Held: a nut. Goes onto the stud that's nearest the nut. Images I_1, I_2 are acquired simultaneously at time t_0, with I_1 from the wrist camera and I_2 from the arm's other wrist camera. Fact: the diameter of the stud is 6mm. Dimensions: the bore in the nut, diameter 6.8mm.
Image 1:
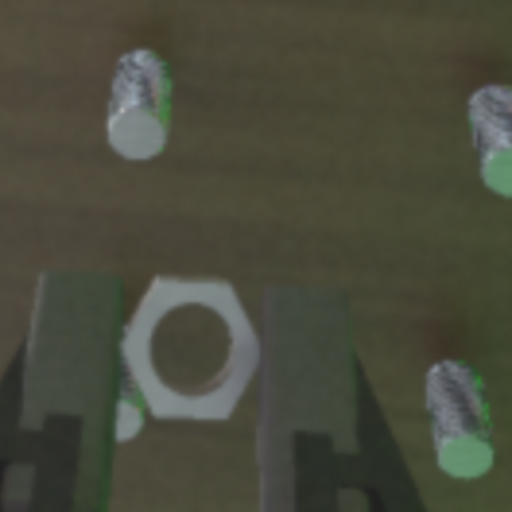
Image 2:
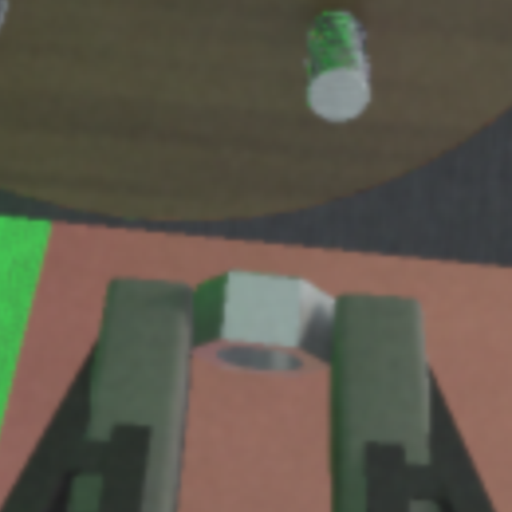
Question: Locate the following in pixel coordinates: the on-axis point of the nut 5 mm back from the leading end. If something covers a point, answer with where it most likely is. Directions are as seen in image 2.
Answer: (259, 357)
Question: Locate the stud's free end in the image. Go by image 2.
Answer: (337, 95)
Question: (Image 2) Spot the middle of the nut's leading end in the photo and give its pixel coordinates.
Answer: (265, 290)
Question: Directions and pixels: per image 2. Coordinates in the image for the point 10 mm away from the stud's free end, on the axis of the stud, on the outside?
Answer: (339, 161)
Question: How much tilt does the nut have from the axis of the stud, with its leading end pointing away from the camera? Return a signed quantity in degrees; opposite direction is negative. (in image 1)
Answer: 35
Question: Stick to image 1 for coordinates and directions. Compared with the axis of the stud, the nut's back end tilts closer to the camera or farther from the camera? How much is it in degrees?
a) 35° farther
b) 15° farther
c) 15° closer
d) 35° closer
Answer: d
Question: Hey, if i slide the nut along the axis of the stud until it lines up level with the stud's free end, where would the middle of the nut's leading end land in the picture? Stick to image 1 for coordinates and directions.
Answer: (199, 138)
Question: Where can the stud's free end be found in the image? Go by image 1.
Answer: (137, 135)
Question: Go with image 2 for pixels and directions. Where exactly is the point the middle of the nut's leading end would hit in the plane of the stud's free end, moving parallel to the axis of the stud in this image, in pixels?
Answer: (273, 92)
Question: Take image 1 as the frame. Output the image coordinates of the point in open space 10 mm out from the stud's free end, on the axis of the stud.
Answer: (130, 201)
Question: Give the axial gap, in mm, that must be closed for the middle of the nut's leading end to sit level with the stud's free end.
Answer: 27 mm
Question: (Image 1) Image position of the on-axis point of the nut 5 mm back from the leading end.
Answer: (192, 349)
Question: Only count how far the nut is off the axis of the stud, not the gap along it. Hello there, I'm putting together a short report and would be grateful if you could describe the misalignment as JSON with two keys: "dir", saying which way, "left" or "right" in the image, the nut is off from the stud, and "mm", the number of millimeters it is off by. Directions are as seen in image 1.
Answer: {"dir": "right", "mm": 6}
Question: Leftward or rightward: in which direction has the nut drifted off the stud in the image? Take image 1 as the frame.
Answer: Rightward
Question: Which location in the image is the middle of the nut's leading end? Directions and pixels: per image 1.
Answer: (190, 340)
